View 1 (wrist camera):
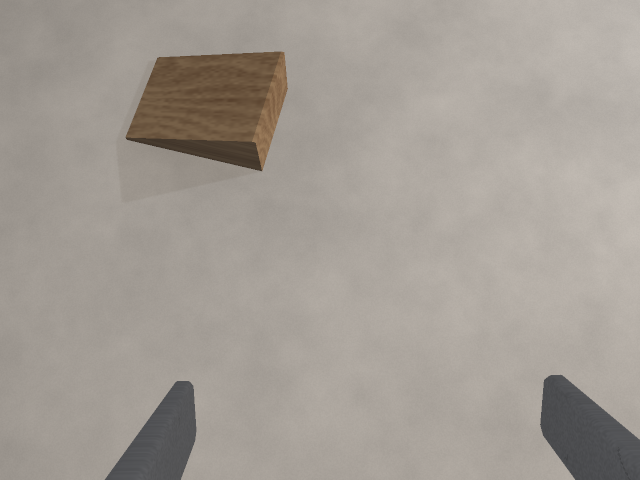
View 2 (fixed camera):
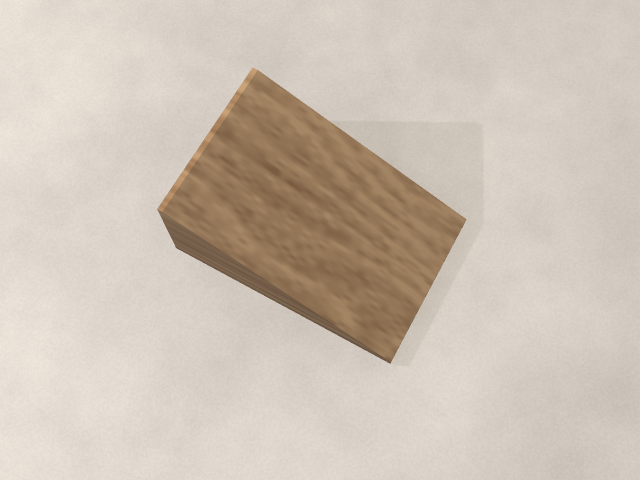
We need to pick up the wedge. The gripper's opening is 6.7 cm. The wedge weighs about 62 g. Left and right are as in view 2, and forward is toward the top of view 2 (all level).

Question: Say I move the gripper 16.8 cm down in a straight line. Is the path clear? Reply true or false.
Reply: true
